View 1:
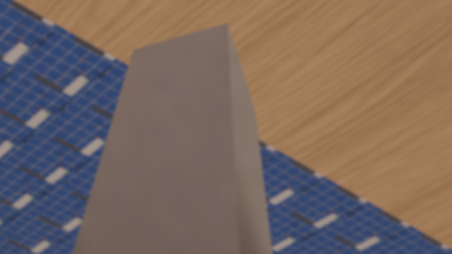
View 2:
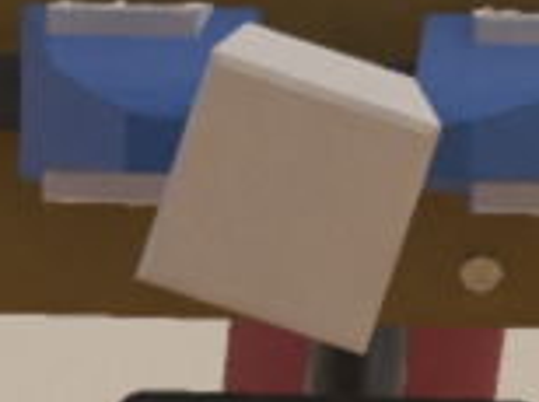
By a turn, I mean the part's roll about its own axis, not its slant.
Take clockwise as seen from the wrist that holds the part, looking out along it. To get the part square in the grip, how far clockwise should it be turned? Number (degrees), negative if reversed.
18
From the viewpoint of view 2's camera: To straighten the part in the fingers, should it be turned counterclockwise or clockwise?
Counterclockwise
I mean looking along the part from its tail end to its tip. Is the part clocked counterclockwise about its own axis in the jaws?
Yes
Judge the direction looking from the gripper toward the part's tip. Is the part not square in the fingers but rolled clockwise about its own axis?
No
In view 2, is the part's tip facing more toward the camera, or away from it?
Toward
